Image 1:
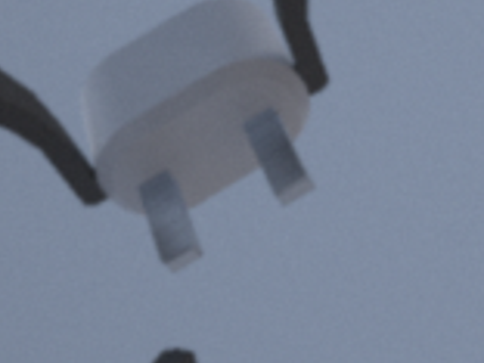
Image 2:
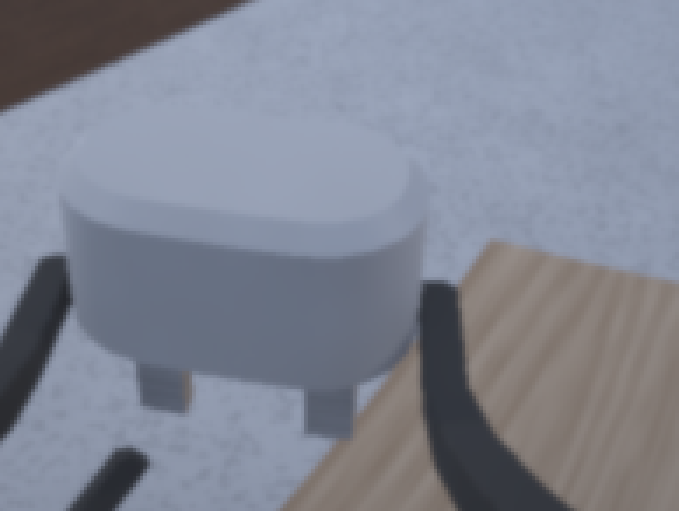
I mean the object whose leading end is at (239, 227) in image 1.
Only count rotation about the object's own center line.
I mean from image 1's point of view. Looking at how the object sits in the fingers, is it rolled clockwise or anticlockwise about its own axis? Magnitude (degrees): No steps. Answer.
Anticlockwise, 6°

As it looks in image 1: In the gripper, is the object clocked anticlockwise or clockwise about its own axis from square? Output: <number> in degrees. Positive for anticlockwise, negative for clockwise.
+6

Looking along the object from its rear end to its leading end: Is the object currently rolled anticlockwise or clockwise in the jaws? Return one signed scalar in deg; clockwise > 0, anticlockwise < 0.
+6

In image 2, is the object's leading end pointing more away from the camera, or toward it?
Away
